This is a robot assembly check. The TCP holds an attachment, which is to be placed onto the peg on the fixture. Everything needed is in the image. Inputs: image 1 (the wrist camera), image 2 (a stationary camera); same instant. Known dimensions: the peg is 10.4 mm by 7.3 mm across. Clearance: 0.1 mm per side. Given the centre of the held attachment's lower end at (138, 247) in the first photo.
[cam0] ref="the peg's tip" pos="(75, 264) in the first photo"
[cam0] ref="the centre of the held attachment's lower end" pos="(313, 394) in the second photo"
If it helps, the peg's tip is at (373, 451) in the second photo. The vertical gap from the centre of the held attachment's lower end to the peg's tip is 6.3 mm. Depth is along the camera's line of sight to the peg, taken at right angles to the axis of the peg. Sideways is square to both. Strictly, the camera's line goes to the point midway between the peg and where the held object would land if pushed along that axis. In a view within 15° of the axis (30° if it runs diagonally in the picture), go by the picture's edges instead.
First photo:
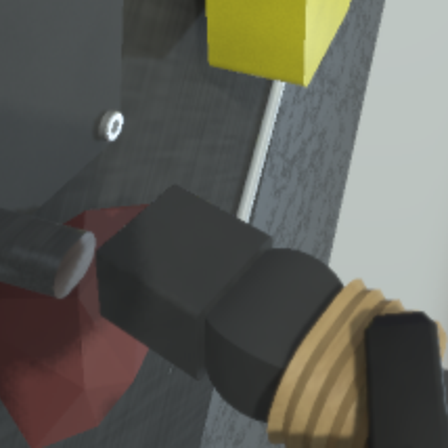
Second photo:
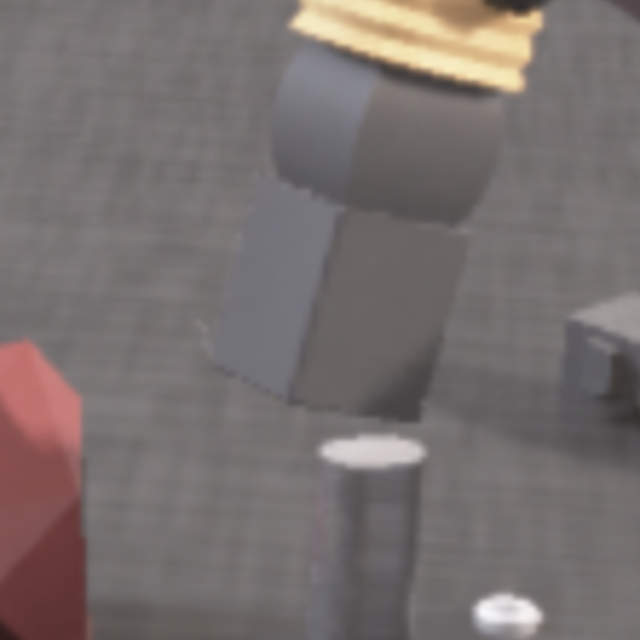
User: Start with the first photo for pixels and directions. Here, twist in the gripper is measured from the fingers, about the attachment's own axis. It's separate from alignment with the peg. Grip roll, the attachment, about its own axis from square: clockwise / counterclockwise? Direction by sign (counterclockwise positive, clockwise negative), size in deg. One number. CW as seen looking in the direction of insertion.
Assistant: -16.6
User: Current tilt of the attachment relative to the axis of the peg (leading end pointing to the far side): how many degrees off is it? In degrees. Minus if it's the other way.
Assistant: 8.9
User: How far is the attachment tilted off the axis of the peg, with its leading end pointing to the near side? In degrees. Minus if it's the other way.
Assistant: -8.9
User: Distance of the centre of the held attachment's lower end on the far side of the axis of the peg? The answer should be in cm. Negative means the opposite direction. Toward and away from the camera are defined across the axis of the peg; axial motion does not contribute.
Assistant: 0.51
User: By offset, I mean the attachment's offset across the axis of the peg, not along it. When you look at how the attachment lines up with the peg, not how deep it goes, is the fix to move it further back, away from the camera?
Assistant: No
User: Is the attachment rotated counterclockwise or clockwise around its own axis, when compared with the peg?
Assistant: Counterclockwise
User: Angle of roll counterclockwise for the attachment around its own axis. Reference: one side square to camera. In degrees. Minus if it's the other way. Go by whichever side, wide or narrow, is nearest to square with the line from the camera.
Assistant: -32.6
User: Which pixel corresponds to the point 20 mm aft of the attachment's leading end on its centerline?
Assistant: (244, 311)
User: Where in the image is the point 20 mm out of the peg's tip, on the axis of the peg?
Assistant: (203, 300)
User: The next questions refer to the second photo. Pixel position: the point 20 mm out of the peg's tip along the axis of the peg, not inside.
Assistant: (387, 250)
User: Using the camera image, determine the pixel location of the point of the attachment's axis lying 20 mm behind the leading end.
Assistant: (370, 189)
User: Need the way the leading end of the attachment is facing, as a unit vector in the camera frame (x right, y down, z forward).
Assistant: [-0.28, 0.92, 0.26]
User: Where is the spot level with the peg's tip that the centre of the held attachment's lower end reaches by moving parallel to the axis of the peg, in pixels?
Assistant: (309, 457)
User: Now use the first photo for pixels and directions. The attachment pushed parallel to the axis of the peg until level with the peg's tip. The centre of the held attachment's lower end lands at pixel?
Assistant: (100, 237)
